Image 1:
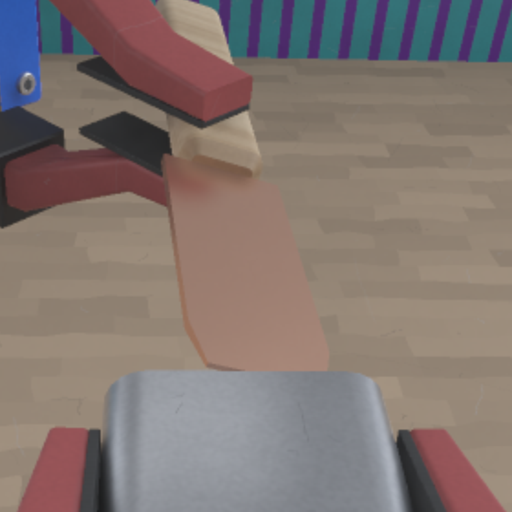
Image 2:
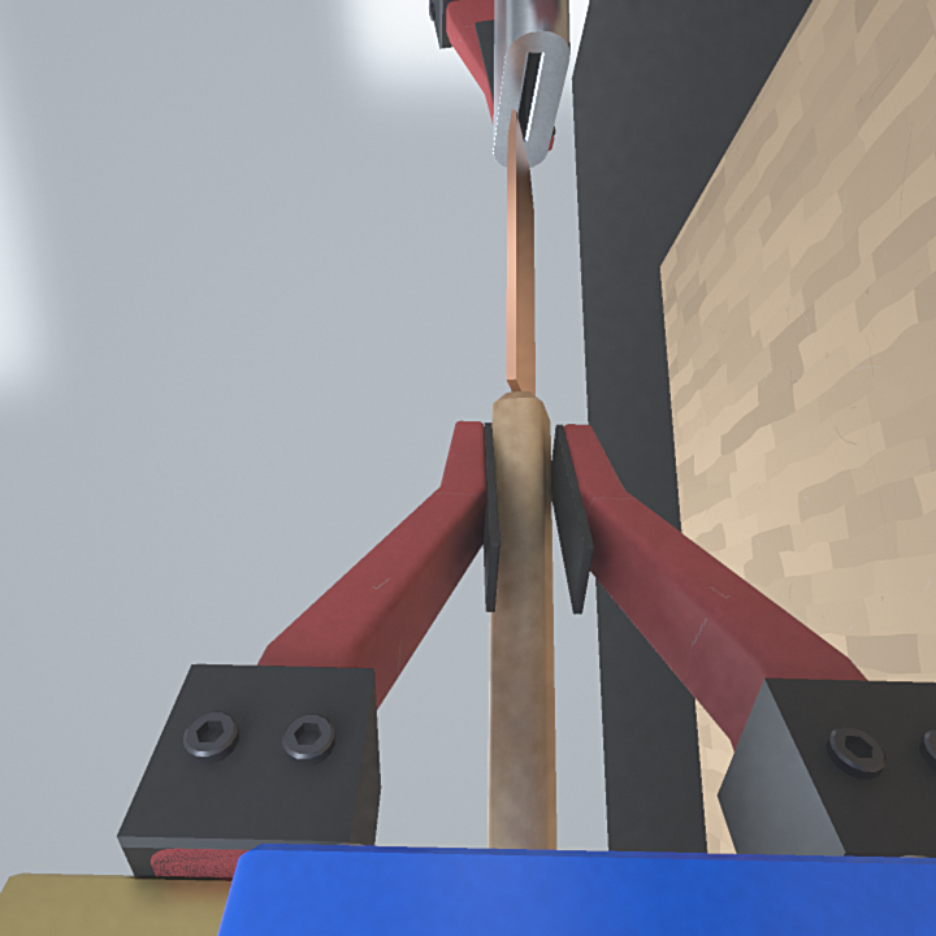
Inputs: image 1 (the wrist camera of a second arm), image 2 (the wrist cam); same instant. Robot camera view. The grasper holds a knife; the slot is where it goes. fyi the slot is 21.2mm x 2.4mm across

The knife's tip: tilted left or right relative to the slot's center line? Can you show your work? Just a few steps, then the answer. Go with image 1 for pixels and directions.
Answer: Tip at x=266, y=378
50 mm back along its center line: x=223, y=187
If it were straight, that would be at x=241, y=189
The difference has a component of 17.9 px left
At about 6.11 px/mm, that's 17.9 / 6.11 = 2.9 mm
Its tail end leans asin(2.9 / 50) = 3° that way, so its tip points right
Answer: Right
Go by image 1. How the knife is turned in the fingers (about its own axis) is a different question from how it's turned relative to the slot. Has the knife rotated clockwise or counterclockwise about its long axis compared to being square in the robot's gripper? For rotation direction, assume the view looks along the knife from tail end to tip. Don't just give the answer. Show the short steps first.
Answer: Across its tip, its midline runs from x=207, y=365 to x=324, y=390
Square in the fingers, that would run from x=203, y=379 to x=329, y=377
So it's rolled about 16° counterclockwise
Answer: Counterclockwise
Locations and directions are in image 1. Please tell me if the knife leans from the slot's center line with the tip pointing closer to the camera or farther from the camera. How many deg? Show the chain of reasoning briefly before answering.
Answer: Tip at x=266, y=378
50 mm back along its center line: x=223, y=187
If it were straight, that would be at x=241, y=189
The difference has a component of 4.7 px closer to the camera
At about 5.69 px/mm, that's 4.7 / 5.69 = 0.8 mm
Its tail end leans asin(0.8 / 50) = 1° that way, so its tip points farther from the camera
Answer: Farther, 1°
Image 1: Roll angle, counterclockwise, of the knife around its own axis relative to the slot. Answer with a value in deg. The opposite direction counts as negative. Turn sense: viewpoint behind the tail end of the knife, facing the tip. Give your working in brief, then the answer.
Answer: Across its tip, its midline runs from x=207, y=365 to x=324, y=390
Matched to the slot, that would run from x=203, y=380 to x=329, y=376
So it's rolled about 17° counterclockwise
Answer: 17
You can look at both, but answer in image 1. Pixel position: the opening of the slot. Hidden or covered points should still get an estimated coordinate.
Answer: x=226, y=403
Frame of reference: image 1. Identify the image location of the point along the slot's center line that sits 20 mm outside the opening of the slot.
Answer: x=218, y=311
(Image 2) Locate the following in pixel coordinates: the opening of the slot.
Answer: x=527, y=100
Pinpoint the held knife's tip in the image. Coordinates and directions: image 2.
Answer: x=521, y=142
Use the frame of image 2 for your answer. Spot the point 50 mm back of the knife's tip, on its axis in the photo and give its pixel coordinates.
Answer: x=522, y=378
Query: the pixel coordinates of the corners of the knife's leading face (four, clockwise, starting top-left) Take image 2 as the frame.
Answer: x=511, y=110, x=516, y=109, x=530, y=170, x=526, y=171
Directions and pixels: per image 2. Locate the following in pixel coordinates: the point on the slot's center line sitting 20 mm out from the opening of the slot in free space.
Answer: x=527, y=194
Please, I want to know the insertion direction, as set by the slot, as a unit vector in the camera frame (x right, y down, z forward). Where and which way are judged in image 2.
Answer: [0.02, -0.97, 0.23]
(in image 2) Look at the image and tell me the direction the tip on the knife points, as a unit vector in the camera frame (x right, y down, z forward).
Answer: [0.02, -0.96, 0.29]
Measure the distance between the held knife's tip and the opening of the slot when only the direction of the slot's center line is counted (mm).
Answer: 4.7 mm
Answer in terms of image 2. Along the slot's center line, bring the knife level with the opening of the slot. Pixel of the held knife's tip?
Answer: x=521, y=121
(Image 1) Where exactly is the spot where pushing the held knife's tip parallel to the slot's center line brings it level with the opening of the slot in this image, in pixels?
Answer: x=269, y=401
